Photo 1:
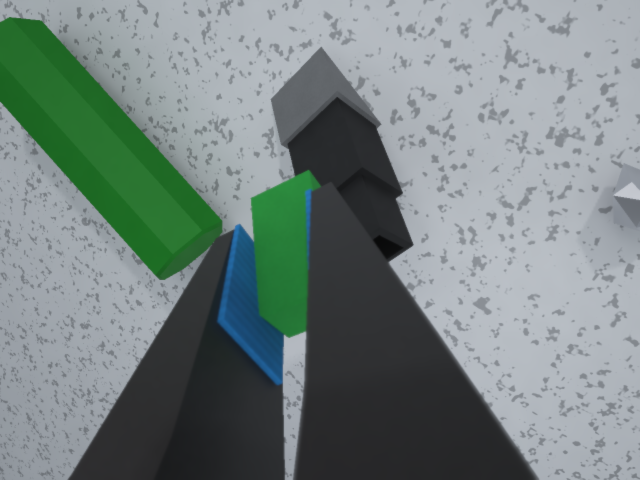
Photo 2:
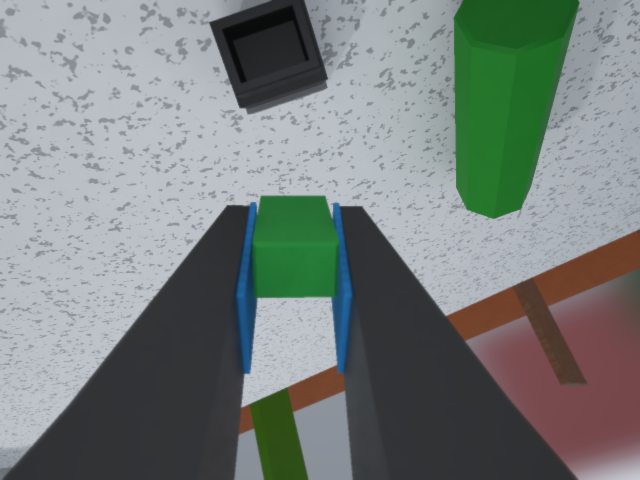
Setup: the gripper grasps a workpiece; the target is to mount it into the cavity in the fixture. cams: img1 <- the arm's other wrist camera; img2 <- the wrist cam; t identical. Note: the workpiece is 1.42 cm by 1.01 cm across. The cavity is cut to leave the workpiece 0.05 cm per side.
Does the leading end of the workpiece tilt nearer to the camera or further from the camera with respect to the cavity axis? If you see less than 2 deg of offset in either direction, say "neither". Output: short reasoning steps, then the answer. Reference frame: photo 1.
Leading end at (290, 196)
20 mm back along its center line: (301, 268)
If it were straight, that would be at (307, 272)
The difference has a component of 4.4 px nearer to the camera
At about 2.82 px/mm, that's 4.4 / 2.82 = 1.6 mm
Its tail end leans asin(1.6 / 20) = 5° that way, so its leading end points further from the camera
So: Further
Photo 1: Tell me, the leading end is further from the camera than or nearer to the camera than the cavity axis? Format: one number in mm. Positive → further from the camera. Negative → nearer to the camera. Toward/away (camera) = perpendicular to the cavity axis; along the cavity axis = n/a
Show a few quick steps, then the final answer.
Leading end at (290, 196), cavity at (370, 256)
Gap along the axis ≈ 0.7 mm
Pushed straight in, it lands at (290, 194)
Its miss has a component of 80.5 px nearer to the camera
Scale that way ≈ 2.41 px/mm
Offset = 80.5 / 2.41 = 33.4 mm
So: -33.4
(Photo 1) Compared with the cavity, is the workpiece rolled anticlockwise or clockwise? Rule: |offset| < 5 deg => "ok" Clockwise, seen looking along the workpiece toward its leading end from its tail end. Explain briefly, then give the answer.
Across its leading end, its midline runs from (265, 208) to (317, 184)
Matched to the cavity, that would run from (271, 213) to (311, 178)
So it's rolled about 19° clockwise
So: Clockwise
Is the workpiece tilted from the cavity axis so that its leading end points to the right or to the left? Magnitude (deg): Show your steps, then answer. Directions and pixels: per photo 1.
Leading end at (290, 196)
20 mm back along its center line: (301, 268)
If it were straight, that would be at (307, 272)
The difference has a component of 4.4 px to the left
At about 5.16 px/mm, that's 4.4 / 5.16 = 0.9 mm
Its tail end leans asin(0.9 / 20) = 3° that way, so its leading end points to the right
So: 3 deg right
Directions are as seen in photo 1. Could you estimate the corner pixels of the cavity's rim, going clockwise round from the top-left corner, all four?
(337, 264), (379, 234), (404, 247), (363, 275)
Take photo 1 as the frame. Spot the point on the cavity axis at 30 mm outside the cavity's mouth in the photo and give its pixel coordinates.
(403, 357)
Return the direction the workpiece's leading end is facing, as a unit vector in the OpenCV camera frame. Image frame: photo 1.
[-0.14, -0.75, 0.64]
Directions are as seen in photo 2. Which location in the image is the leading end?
(293, 216)
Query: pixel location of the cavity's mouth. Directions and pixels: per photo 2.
(266, 44)
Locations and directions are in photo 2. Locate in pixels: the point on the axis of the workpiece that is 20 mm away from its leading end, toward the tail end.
(294, 248)
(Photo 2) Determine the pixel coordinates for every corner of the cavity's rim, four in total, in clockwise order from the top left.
(221, 29), (292, 4), (309, 60), (240, 83)
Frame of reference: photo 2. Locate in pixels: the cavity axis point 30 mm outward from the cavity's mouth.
(254, 19)
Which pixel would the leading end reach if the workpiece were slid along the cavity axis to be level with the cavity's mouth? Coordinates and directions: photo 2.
(293, 216)
